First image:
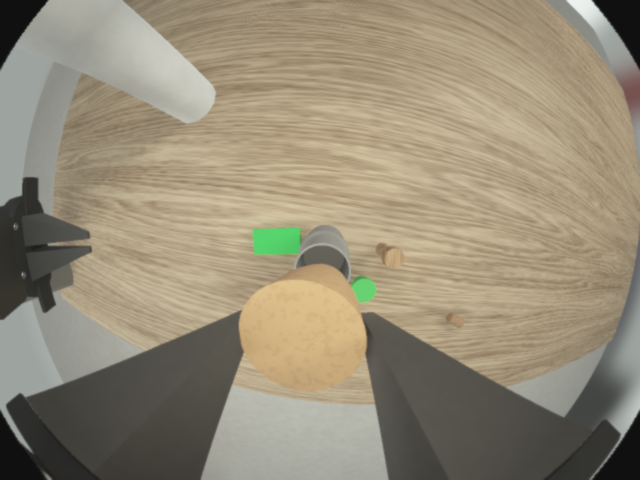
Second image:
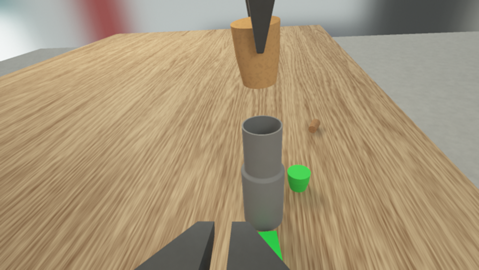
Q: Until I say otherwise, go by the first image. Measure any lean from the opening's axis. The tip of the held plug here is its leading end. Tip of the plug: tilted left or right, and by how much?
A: Right by 5°

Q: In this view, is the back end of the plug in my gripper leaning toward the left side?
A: Yes

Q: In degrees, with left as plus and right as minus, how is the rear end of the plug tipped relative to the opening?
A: +5°

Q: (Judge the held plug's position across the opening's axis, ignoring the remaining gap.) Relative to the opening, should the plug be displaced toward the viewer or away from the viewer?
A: Away from the viewer

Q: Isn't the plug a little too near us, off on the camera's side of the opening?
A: Yes

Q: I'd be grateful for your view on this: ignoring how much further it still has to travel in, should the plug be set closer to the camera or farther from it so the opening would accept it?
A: farther

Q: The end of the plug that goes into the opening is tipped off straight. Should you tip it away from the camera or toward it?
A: toward

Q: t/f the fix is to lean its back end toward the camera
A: false
